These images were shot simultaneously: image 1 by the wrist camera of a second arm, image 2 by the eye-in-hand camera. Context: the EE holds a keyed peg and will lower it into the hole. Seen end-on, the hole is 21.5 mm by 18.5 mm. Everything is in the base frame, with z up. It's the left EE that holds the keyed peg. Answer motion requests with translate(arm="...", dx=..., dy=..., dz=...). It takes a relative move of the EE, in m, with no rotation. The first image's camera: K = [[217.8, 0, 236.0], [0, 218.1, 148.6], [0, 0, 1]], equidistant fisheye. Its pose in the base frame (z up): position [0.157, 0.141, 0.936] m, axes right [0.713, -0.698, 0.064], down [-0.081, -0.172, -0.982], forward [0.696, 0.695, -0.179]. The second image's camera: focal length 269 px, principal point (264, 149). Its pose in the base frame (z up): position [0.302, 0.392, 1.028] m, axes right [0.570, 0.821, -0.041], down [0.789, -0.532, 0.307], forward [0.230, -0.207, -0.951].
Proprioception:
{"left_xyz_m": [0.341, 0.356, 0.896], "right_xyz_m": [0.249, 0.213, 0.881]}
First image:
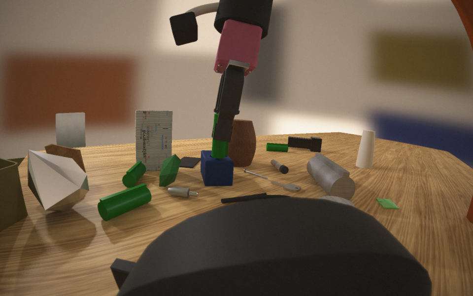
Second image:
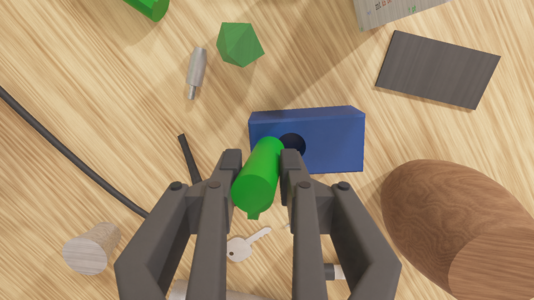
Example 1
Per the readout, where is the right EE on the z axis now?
0.881 m
